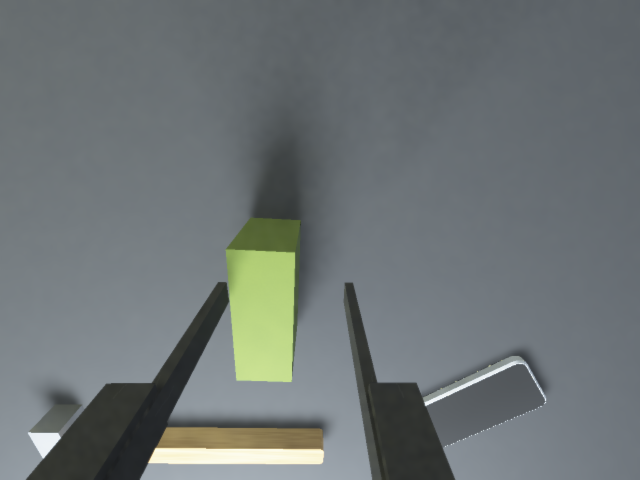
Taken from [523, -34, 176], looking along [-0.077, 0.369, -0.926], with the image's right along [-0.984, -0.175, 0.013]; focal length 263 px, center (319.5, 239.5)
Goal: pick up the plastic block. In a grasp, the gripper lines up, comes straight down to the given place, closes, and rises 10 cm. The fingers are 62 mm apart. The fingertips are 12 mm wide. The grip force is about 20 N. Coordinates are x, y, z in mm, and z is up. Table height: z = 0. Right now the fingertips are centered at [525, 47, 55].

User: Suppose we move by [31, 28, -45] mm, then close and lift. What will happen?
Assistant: A finger hits the plastic block on the way in.

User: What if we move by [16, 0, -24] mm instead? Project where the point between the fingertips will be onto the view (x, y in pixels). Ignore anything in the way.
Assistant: [264, 265]

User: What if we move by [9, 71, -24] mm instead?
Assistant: [264, 353]
